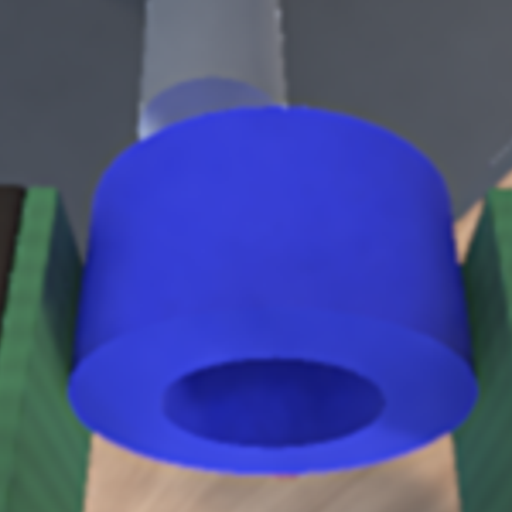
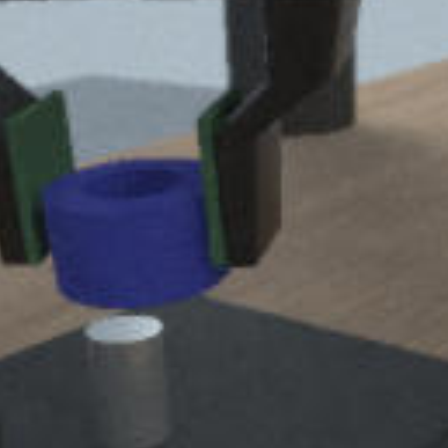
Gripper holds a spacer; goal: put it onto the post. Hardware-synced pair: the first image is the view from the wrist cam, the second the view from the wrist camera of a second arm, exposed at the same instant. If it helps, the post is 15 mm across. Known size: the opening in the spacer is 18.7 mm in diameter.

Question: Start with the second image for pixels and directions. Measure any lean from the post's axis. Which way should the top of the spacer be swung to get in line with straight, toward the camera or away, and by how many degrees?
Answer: Away from the camera, 3°

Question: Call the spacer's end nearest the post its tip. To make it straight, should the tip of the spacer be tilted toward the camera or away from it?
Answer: The tip should be tilted 3° toward the camera.

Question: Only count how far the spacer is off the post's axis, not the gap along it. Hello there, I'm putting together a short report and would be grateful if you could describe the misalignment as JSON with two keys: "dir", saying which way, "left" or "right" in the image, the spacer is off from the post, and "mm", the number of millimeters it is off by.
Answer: {"dir": "right", "mm": 4.8}

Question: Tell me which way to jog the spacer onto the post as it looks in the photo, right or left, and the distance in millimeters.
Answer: Left, 4.8 millimeters

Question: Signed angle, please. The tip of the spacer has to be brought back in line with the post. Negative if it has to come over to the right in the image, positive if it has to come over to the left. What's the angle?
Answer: 3°

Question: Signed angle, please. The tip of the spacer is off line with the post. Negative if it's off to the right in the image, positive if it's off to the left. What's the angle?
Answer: -3°

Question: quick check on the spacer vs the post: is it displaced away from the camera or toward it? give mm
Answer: toward the camera, 2.7 mm

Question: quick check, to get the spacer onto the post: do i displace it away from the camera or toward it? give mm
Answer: away from the camera, 2.7 mm

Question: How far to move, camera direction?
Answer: 2.7 mm away from the camera.
